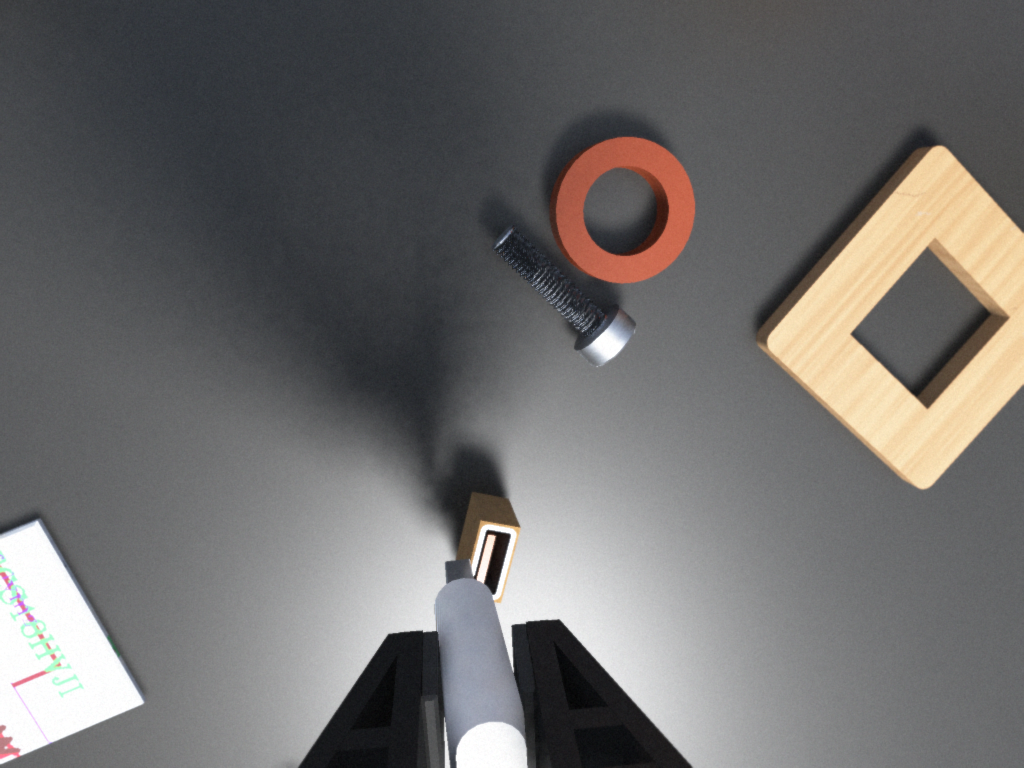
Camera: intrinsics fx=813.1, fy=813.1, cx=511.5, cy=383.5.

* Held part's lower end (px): (459, 590)
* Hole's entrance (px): (490, 562)
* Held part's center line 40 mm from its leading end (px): (484, 726)
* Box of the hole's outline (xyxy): [469, 528, 512, 595]
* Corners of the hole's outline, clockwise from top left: (486, 528), (512, 533), (495, 595), (469, 591)
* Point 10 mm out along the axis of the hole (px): (498, 587)
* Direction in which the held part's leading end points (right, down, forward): [-0.14, -0.19, 0.97]
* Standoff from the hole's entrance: 2 mm
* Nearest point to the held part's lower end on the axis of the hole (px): (492, 566)
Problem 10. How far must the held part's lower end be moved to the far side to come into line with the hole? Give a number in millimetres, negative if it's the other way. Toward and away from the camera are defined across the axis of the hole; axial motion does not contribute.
-3
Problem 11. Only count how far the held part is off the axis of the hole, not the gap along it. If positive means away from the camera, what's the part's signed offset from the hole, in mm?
+3 mm
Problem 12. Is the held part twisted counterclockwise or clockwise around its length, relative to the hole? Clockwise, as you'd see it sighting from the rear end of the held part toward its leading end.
Counterclockwise
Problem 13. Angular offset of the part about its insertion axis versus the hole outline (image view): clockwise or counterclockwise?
counterclockwise
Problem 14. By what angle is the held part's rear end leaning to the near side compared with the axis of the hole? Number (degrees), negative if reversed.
1
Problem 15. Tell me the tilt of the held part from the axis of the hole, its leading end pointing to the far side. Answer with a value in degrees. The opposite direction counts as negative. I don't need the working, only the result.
1
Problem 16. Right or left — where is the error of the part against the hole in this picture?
Left
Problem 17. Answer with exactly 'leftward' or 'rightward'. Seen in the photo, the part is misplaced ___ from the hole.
leftward
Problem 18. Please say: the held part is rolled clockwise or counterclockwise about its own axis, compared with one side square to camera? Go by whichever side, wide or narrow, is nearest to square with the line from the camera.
Clockwise
